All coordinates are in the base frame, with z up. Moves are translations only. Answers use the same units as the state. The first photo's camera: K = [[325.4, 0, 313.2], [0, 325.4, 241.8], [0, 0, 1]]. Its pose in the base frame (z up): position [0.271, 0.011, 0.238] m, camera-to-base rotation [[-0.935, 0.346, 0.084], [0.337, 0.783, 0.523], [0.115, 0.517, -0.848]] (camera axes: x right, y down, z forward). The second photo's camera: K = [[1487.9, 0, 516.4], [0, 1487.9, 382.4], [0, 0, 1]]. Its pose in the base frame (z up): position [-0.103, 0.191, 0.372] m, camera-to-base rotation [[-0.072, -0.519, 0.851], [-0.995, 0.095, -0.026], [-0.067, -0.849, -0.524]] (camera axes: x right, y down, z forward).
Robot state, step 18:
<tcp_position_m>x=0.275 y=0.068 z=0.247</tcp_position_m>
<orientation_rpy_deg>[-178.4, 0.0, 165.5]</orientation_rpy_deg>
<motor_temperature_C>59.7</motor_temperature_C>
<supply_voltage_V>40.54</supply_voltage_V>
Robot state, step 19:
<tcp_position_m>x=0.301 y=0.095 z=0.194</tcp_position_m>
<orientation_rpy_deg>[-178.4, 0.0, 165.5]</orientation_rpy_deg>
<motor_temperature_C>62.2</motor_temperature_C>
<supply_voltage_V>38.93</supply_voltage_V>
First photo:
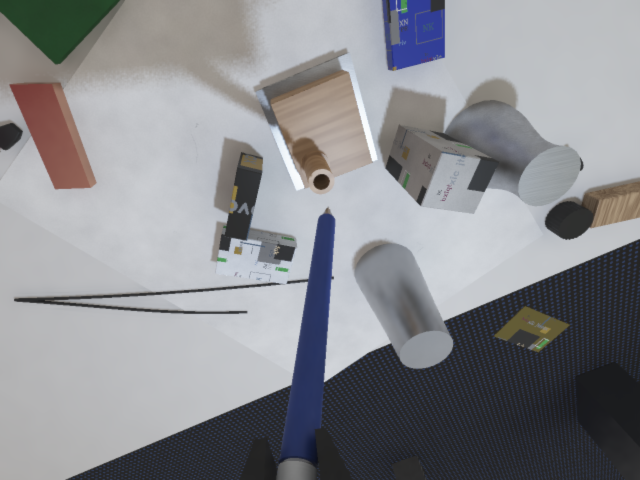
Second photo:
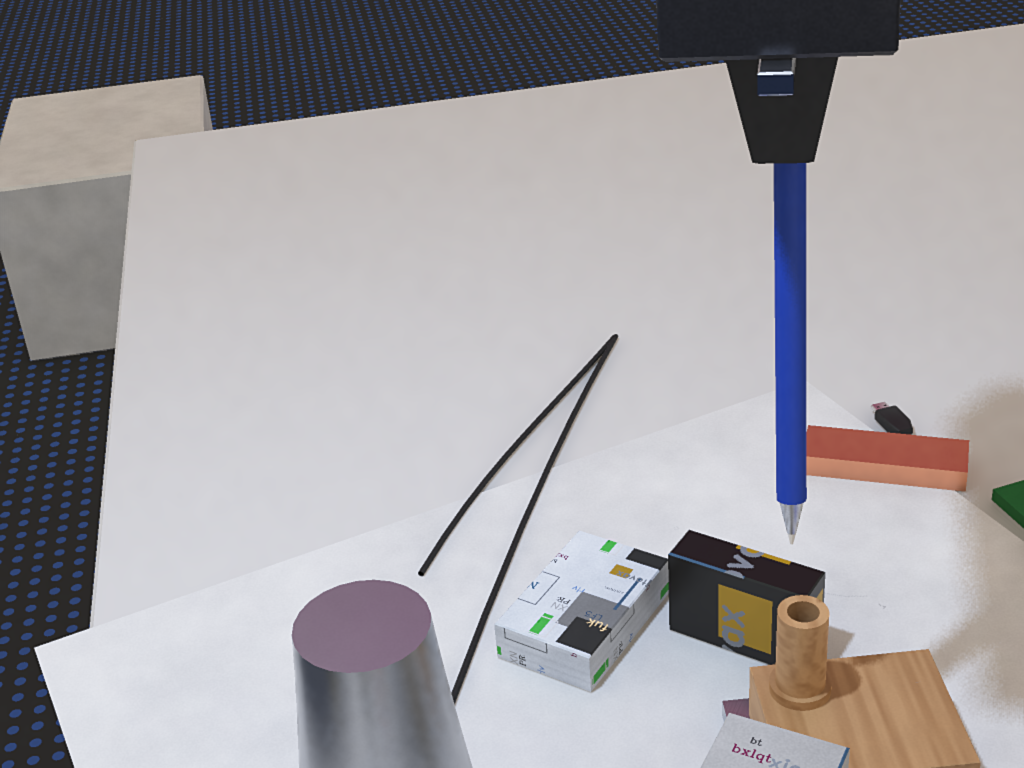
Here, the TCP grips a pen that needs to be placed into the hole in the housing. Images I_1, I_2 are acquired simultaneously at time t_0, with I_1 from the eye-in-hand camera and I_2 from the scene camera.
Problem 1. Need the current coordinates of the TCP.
x=0.301 y=0.095 z=0.194

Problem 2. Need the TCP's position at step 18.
x=0.275 y=0.068 z=0.247

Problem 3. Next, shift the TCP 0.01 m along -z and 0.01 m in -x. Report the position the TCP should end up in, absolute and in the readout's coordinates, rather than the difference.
x=0.291 y=0.095 z=0.184
